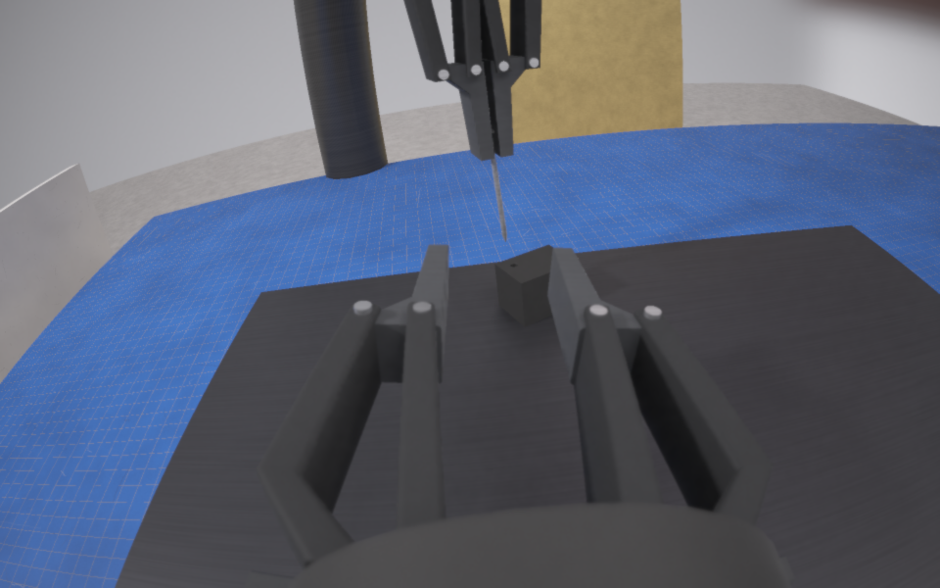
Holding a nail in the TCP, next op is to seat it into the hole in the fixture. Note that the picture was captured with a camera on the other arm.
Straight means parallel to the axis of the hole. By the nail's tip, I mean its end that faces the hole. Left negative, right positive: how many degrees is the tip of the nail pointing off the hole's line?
2°

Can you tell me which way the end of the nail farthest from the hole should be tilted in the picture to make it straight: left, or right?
Right

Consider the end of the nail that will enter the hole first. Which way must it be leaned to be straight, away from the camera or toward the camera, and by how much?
Toward the camera, 3°

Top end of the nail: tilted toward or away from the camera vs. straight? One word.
toward

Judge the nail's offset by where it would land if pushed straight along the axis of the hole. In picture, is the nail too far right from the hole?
No

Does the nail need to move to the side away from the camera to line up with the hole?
No

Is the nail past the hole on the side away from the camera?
Yes
